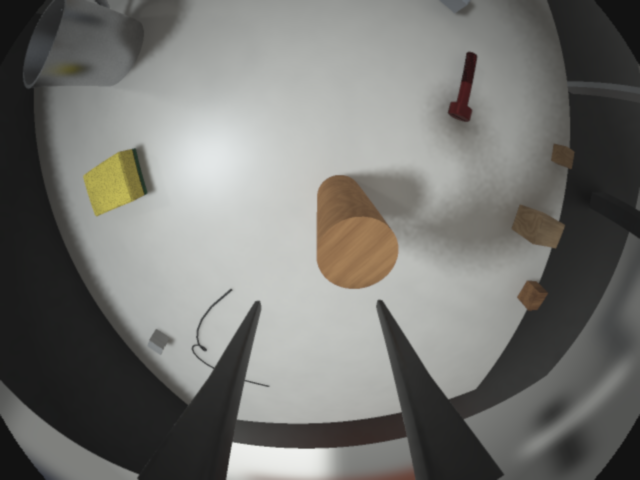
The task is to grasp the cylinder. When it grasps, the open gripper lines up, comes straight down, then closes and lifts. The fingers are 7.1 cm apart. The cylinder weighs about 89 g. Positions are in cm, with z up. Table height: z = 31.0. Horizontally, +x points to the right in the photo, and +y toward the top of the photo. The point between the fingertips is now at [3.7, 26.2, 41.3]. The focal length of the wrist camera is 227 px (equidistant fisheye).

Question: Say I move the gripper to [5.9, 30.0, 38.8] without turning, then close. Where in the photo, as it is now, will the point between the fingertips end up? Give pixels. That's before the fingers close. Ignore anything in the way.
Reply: [354, 231]

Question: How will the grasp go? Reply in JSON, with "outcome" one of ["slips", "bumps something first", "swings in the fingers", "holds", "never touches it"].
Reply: {"outcome": "holds"}

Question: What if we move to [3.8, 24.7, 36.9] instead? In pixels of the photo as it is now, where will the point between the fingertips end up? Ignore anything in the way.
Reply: [320, 281]

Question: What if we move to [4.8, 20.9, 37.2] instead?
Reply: [331, 317]

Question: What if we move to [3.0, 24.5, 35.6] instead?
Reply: [310, 275]

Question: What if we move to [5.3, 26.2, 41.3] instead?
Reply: [346, 304]

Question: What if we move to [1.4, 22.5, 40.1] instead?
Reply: [288, 330]

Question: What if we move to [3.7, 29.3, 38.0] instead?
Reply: [318, 235]

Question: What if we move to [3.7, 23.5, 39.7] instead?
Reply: [318, 317]
